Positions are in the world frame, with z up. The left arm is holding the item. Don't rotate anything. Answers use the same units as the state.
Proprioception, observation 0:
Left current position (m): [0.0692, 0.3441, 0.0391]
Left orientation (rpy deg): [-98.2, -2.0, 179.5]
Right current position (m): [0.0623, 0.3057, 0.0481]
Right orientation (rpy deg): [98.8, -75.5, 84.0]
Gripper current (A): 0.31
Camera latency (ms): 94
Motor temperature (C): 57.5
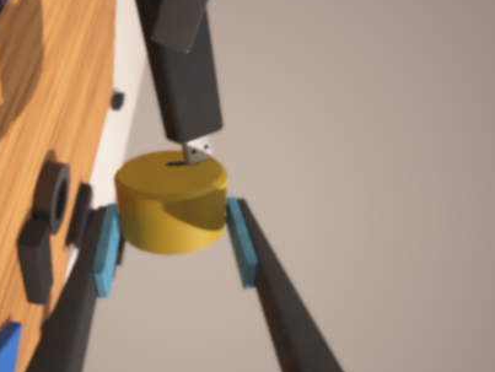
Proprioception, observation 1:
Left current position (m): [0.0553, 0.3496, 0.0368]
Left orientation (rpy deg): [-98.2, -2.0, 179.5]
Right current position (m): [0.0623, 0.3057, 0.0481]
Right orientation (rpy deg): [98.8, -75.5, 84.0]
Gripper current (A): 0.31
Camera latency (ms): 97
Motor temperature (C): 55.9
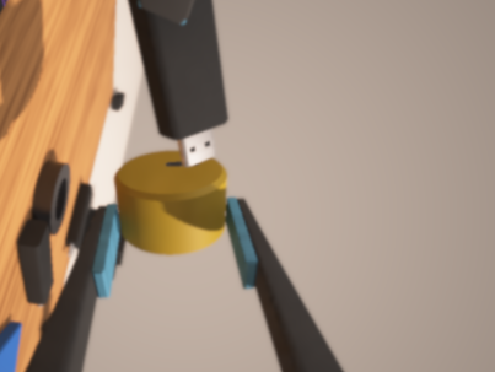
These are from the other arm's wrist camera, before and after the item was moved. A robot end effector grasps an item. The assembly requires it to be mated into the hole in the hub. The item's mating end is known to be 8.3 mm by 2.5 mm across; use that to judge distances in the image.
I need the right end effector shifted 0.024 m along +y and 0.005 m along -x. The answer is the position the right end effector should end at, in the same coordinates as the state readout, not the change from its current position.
[0.0573, 0.3297, 0.0481]
